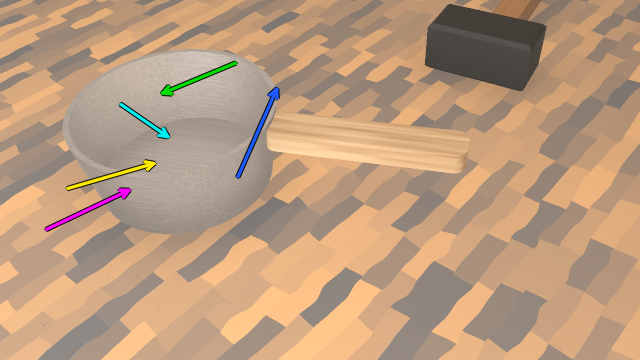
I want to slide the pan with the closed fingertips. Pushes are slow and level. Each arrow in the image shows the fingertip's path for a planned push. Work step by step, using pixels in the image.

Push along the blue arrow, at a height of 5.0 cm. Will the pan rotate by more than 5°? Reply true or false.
Center of mass: (193, 148)
Path: (238, 176) to (276, 89)
Looking along the push, its line passes 5.1 cm right of the center of mass.
Pushing on the right turns it counterclockwise.
Answer: true
